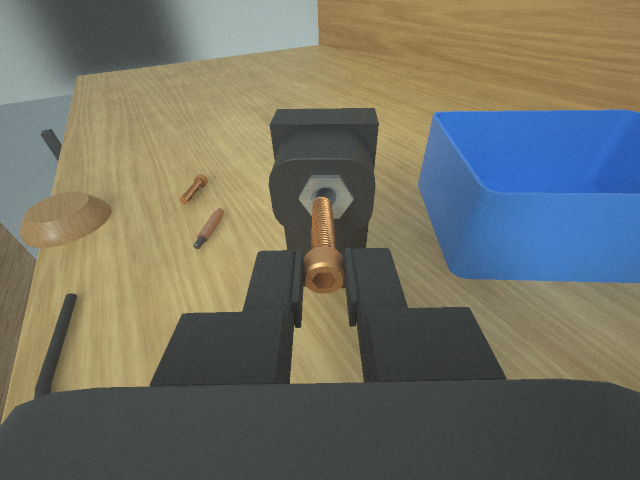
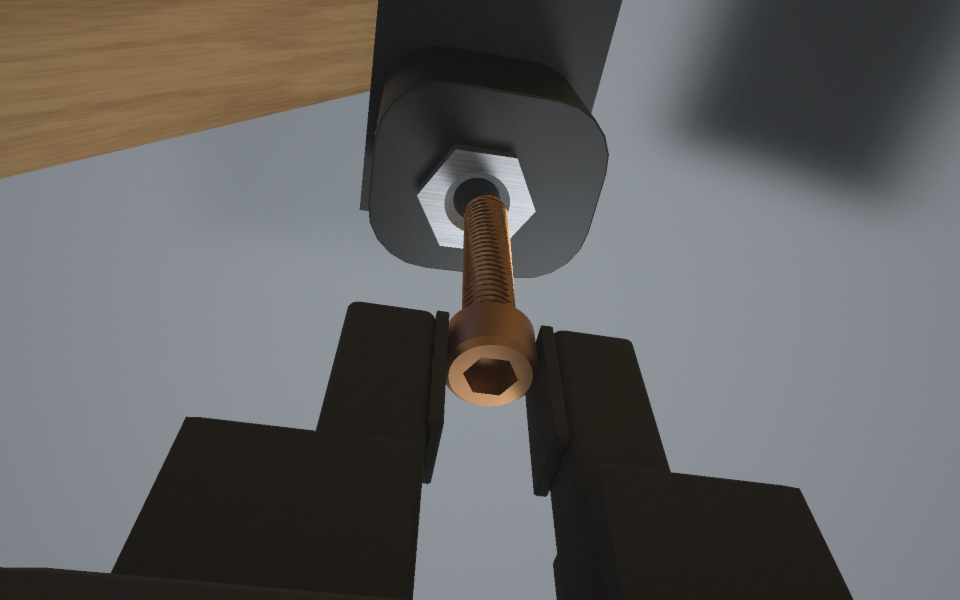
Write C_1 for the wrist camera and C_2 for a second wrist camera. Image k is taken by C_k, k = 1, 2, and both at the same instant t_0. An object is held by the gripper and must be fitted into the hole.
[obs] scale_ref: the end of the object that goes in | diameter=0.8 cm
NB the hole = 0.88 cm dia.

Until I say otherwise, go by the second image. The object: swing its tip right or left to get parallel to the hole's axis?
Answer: Left
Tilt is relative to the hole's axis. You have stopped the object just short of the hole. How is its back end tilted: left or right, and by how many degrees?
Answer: Left, 5°
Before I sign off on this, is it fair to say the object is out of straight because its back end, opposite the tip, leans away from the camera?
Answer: Yes
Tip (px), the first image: (322, 204)
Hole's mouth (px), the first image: (326, 199)
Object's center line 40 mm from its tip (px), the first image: (324, 275)
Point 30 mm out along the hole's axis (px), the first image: (322, 250)
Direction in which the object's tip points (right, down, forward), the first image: [-0.01, -0.60, 0.80]
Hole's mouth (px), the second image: (477, 203)
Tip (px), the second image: (486, 213)
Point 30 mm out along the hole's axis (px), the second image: (492, 289)
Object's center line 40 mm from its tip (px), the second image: (490, 364)
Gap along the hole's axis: 3.9 mm
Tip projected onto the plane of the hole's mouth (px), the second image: (484, 204)
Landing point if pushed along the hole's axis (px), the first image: (322, 199)
